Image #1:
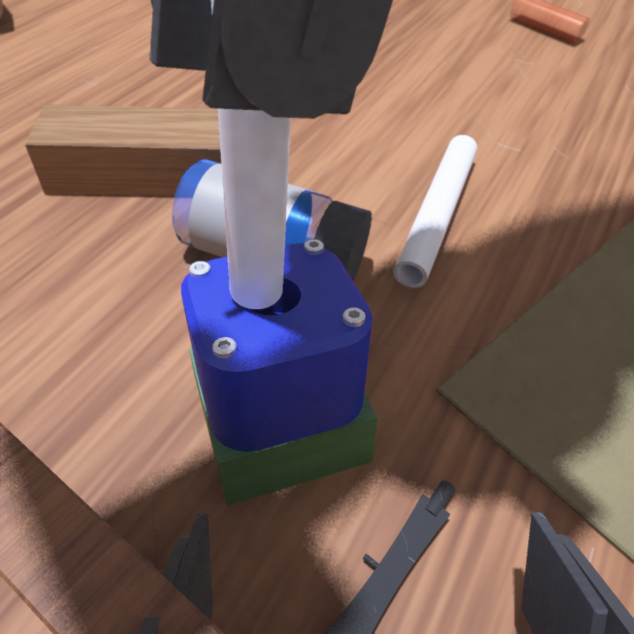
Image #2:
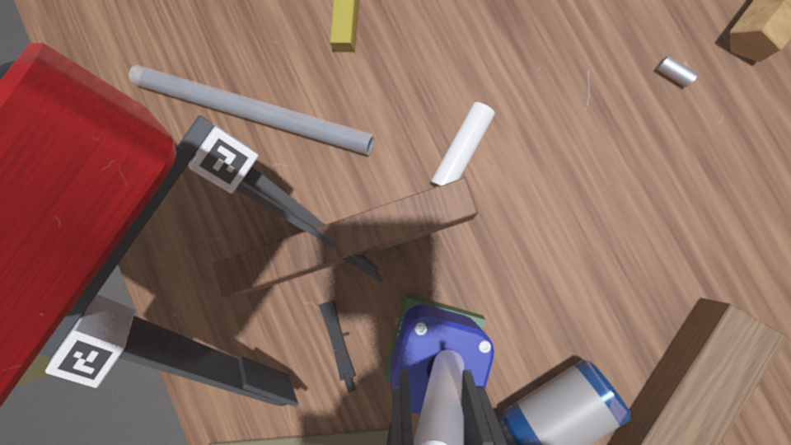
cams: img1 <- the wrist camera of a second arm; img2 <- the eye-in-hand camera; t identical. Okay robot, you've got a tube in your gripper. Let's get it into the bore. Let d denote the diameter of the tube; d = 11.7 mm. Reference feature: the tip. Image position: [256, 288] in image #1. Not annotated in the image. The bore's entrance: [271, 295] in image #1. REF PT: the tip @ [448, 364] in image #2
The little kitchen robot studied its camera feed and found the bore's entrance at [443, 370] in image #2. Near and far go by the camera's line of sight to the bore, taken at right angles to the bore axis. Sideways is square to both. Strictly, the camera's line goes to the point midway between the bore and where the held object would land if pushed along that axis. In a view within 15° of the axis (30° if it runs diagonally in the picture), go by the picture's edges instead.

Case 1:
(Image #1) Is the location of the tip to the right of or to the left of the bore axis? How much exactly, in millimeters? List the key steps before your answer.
Tip at [256, 288], bore at [271, 295]
Gap along the axis ≈ 1.9 mm
Pushed straight in, it lands at [256, 294]
Its miss has a component of 15.1 px to the left
Scale that way ≈ 4.47 px/mm
Offset = 15.1 / 4.47 = 3.4 mm
=> Left, 3.4 mm
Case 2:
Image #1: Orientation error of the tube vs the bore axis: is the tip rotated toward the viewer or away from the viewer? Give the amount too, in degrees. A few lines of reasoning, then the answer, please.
If it were straight, the tube would be seen about 50° from end-on
It's seen about 40° from end-on
Its back end leans 50 - 40 = 10° toward the viewer, so its tip points away from the viewer
=> Away, 10 deg
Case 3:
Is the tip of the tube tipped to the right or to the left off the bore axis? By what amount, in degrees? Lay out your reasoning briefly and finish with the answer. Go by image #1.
Tip at [256, 288]
30 mm back along its center line: [255, 181]
If it were straight, that would be at [246, 165]
The difference has a component of 8.3 px to the right
At about 5.48 px/mm, that's 8.3 / 5.48 = 1.5 mm
Its back end leans asin(1.5 / 30) = 3° that way, so its tip points to the left
=> Left, 3 deg
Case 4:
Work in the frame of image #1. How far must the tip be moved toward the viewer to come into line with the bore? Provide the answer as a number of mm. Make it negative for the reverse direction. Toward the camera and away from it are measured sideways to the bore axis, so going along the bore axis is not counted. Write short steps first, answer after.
Image #1: tip at [256, 288], bore at [271, 295]
Image #2: tip at [448, 364], bore at [443, 370]
Let g be the gap along the axis, d the offset away from image #1's camera, and s the offset to the right in image #1
s ≈ -3.4 mm
In image #1 it looks 1.7 mm out along the axis: 0.75 g + 0.66 d + 0.01 s = 1.7
In image #2 it looks 2.9 mm across the axis (right is positive): 0.66 d - 0.75 s = 2.9
Solving: g = 1.8 mm, d = 0.5 mm
=> +0.5
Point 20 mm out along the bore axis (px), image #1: [267, 220]
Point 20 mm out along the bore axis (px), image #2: [450, 388]
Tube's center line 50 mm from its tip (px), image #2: [442, 414]
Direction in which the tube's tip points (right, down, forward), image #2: [0.16, 0.05, 0.99]
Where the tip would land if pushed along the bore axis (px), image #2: [448, 363]
